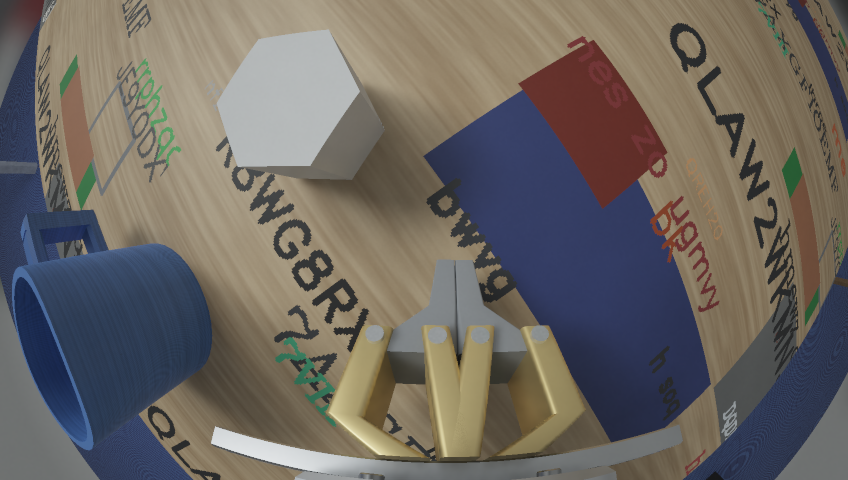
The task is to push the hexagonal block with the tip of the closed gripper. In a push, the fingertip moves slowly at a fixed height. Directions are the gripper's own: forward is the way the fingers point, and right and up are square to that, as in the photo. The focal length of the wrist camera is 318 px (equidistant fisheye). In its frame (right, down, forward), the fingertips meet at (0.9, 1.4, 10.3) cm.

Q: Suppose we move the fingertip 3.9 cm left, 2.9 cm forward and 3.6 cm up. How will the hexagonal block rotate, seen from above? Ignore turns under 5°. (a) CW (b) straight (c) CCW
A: b
